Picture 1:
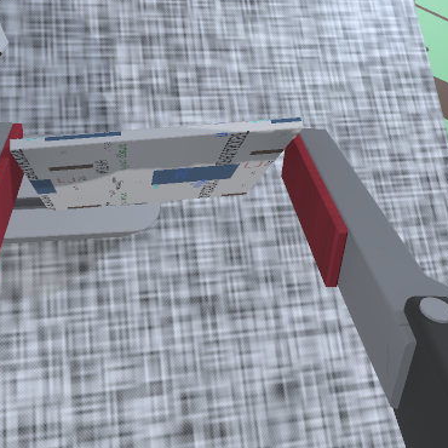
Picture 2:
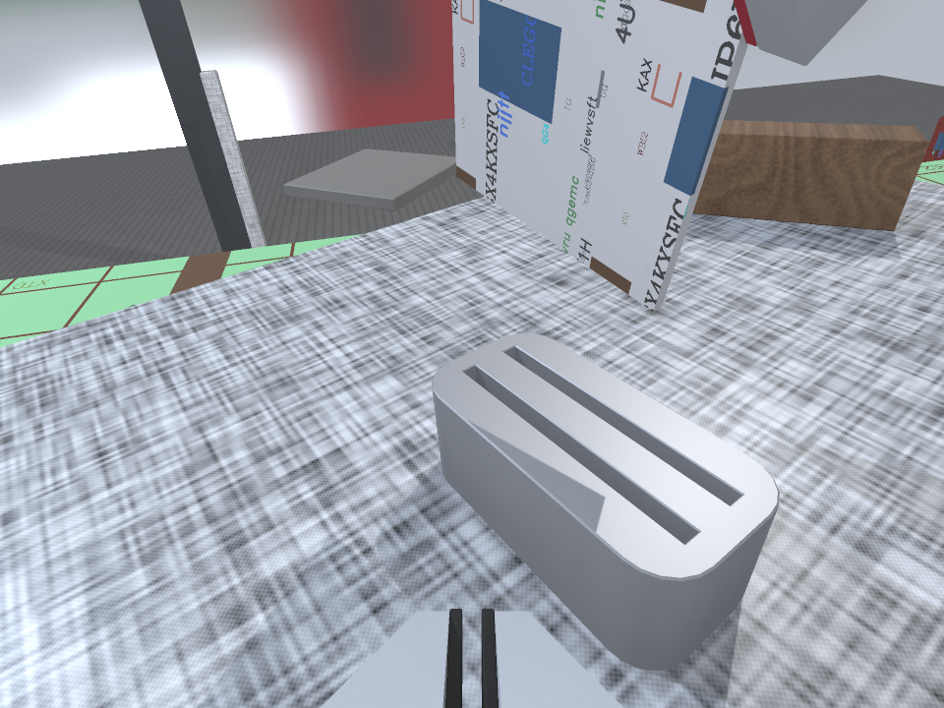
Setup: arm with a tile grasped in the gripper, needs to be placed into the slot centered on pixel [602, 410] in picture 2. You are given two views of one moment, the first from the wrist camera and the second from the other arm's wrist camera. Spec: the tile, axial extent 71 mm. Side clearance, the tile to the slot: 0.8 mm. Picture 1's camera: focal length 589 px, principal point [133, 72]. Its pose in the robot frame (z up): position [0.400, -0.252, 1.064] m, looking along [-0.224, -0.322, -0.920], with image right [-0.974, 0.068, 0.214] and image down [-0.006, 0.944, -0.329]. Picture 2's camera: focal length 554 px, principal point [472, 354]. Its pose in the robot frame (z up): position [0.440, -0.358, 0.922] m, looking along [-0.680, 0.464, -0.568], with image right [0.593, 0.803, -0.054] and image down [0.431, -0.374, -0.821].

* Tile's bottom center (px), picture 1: [147, 198]
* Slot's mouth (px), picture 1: [60, 201]
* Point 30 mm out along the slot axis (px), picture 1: [69, 190]
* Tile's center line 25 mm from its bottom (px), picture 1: [150, 181]
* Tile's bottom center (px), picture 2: [544, 233]
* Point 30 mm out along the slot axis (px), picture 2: [614, 295]
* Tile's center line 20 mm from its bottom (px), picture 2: [554, 150]
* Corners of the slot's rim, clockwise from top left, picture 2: [503, 351], [515, 345], [742, 494], [729, 505]
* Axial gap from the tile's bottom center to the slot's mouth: 34.1 mm
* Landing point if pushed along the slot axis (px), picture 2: [542, 355]
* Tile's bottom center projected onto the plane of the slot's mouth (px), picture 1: [126, 210]
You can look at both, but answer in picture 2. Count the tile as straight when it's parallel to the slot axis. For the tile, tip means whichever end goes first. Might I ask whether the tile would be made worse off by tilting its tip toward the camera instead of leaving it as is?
No
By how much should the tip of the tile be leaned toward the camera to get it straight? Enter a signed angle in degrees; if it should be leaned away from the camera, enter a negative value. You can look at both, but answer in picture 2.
11°
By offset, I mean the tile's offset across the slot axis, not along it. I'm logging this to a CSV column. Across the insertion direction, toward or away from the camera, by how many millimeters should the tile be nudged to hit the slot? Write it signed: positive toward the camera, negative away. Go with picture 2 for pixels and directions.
20.5
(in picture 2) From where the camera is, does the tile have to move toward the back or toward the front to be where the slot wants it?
front
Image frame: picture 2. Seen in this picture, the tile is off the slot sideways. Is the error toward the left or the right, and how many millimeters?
Toward the left, 15.3 mm
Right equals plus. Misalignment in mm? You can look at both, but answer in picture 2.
-15.3 mm
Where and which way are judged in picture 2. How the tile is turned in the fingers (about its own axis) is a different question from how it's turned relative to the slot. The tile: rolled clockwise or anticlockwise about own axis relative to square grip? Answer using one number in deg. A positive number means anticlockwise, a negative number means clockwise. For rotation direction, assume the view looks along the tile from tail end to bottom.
6
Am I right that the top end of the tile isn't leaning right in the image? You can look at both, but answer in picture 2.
No
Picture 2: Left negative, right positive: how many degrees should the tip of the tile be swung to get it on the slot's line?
5°
